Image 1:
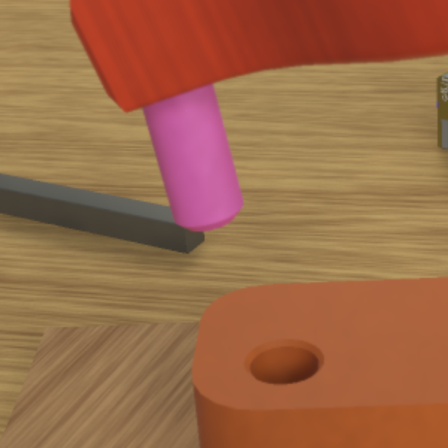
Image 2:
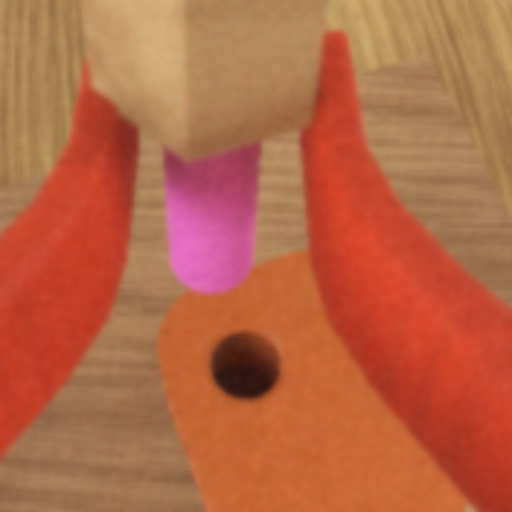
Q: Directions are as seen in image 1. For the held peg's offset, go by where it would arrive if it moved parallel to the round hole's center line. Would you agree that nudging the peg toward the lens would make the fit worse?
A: Yes
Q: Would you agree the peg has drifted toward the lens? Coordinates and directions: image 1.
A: Yes
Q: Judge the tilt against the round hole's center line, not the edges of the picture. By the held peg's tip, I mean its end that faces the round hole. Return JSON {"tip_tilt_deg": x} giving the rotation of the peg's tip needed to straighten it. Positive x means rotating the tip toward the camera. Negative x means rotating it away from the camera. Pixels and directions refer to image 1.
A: {"tip_tilt_deg": -4}
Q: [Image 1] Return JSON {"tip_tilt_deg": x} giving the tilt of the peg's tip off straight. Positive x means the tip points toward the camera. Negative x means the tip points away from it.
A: {"tip_tilt_deg": 4}
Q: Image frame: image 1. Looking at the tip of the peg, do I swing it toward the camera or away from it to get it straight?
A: Away
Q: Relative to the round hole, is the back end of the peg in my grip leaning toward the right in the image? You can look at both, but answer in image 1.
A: No
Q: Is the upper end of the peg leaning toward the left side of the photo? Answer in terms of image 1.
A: Yes
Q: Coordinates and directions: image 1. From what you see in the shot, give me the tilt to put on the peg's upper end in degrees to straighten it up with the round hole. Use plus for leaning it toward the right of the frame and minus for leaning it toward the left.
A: 9°
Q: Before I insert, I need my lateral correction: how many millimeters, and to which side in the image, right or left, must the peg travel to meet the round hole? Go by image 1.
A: 9.4 mm, right
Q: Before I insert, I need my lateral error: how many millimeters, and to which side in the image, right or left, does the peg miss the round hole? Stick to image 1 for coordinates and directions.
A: 9.4 mm, left
